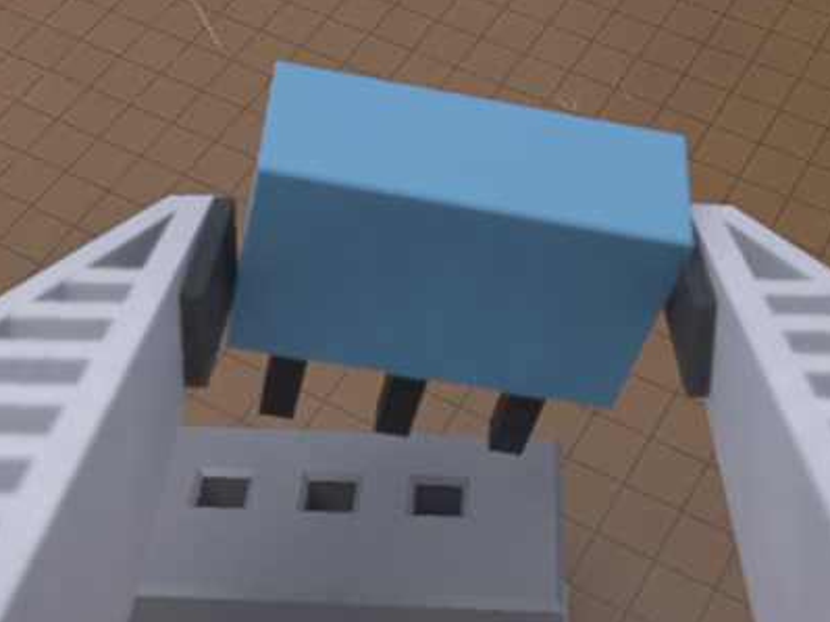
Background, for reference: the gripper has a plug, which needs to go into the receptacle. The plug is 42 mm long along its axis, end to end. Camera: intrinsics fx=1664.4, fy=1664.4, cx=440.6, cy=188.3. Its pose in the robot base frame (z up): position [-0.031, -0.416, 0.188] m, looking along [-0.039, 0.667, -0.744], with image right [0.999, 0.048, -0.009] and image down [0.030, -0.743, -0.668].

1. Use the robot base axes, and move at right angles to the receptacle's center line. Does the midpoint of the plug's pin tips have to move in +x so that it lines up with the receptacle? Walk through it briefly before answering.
Move right ≈ -6.8 mm, along [0.99, 0.10, -0.03]
Move away from the camera ≈ 6.4 mm, along [-0.11, 0.95, -0.31]
x: -6.8 × 0.99 + 6.4 × -0.11 = -7.4 mm
Answer: no

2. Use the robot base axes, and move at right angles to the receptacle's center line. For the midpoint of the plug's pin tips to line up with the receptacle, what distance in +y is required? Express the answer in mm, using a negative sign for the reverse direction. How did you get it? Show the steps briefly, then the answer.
Move right ≈ -6.8 mm, along [0.99, 0.10, -0.03]
Move away from the camera ≈ 6.4 mm, along [-0.11, 0.95, -0.31]
y: -6.8 × 0.1 + 6.4 × 0.95 = 5.4 mm
Answer: 5.4

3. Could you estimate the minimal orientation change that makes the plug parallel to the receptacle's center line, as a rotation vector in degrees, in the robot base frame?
[-17, -12, 4]

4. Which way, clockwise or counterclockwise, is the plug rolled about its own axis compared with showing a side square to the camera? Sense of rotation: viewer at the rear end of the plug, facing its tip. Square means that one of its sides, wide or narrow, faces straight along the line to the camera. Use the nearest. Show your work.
Across its tip, its midline runs from (260, 399) to (521, 441)
Square to the camera, that would run from (266, 378) to (518, 463)
So it's rolled about 12° counterclockwise
Answer: counterclockwise

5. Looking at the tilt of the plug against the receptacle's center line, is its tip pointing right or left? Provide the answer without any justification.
left

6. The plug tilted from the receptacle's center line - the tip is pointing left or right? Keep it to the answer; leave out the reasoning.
left

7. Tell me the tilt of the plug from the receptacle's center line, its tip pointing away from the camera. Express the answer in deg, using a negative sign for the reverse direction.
18

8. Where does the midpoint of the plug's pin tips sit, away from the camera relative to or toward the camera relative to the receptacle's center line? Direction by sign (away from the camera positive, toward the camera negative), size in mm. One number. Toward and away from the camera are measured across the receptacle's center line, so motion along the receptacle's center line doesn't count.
-6.4

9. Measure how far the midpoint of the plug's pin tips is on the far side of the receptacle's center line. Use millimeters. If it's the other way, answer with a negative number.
-6.4

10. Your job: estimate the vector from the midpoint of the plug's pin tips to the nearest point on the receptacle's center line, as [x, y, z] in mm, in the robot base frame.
[-7.5, 5.4, -1.8]

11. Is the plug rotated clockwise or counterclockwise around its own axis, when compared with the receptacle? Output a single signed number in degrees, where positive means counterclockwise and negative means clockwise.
2

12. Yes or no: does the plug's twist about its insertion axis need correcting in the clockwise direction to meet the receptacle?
Yes

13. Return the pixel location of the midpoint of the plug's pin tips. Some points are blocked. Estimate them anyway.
(392, 420)

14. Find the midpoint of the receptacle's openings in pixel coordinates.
(330, 491)

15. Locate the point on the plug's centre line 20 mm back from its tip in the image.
(431, 304)

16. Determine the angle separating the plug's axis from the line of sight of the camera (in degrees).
35 degrees

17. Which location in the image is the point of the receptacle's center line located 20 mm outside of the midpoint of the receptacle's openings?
(325, 344)

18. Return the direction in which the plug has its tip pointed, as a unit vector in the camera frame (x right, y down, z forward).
[-0.21, 0.66, 0.73]

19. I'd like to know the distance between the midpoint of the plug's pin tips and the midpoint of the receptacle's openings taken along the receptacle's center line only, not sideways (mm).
14.7 mm

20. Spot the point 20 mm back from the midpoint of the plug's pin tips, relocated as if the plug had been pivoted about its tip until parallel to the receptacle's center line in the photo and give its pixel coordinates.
(390, 257)

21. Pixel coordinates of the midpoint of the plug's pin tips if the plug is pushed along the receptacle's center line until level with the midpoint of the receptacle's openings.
(393, 528)
